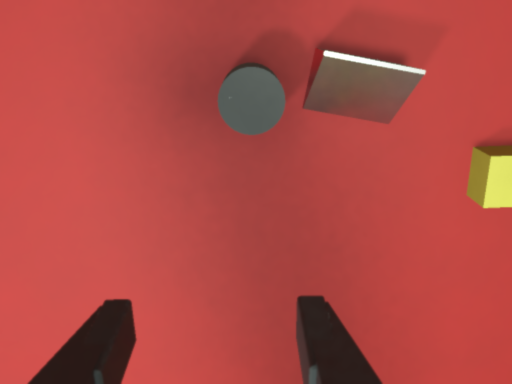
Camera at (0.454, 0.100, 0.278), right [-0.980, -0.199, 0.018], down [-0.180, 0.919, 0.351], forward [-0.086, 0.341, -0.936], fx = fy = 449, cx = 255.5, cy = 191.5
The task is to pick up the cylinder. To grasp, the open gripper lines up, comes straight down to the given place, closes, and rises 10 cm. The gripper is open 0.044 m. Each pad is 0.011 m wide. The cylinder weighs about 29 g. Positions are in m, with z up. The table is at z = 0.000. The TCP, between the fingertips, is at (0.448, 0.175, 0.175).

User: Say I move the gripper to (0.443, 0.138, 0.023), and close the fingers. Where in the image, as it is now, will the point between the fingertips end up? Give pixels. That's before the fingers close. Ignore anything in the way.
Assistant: (253, 99)

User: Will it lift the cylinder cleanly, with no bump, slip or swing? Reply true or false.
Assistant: true

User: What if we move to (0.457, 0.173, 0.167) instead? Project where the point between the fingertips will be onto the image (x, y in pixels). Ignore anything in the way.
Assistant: (186, 290)

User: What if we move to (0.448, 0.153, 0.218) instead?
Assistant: (221, 366)

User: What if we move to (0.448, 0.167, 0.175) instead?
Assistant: (220, 294)

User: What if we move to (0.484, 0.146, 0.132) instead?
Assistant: (133, 150)
